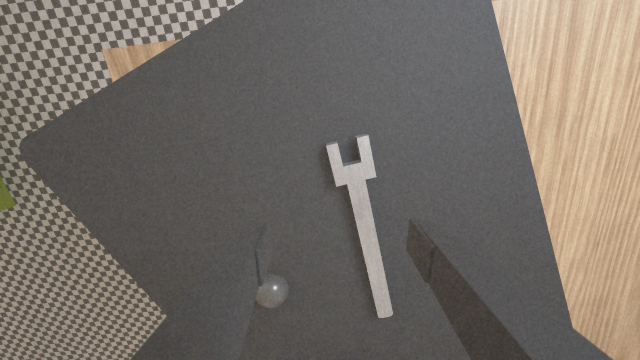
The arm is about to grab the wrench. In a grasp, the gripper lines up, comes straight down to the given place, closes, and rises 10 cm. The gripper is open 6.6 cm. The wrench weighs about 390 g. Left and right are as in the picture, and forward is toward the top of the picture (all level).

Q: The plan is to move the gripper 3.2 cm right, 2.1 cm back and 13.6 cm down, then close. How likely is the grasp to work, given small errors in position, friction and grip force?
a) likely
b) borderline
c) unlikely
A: b

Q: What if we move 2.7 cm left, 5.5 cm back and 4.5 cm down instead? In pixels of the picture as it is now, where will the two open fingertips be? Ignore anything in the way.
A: (247, 270) and (340, 268)

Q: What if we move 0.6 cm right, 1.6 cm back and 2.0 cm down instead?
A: (288, 243) and (403, 240)

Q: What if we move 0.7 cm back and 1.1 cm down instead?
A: (275, 236) and (398, 234)

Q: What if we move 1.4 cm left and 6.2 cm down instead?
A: (265, 190) and (357, 188)

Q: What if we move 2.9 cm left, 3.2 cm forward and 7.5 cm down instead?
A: (245, 142) and (337, 140)

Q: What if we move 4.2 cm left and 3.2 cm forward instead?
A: (172, 174) and (321, 171)

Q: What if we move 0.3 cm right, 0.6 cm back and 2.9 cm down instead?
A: (285, 219) and (395, 217)

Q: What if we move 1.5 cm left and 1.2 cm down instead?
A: (245, 224) and (370, 221)
